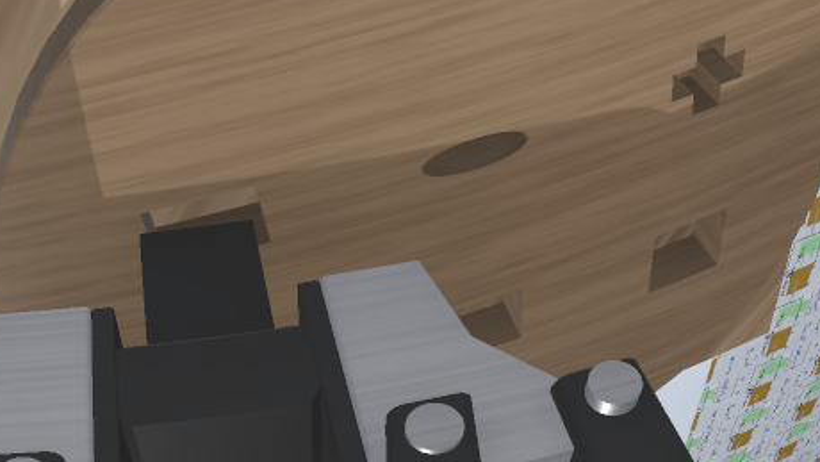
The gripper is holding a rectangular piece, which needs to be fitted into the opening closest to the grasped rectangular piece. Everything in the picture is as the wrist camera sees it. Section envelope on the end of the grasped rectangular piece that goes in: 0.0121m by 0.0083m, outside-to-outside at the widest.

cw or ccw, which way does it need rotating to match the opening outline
ccw
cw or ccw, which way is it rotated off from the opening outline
cw
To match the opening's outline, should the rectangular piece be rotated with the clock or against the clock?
against
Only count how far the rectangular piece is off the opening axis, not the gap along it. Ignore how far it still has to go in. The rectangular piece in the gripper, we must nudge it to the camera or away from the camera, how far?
To the camera, 3.1 mm.
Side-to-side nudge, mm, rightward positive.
1.3 mm
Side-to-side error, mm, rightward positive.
-1.3 mm
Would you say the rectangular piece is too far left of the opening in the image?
Yes
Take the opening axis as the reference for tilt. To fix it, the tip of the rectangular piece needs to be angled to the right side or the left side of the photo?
It needs to be angled to the left side.
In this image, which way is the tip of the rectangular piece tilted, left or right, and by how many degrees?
Right, 2 degrees
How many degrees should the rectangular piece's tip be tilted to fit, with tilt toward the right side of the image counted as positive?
-2°
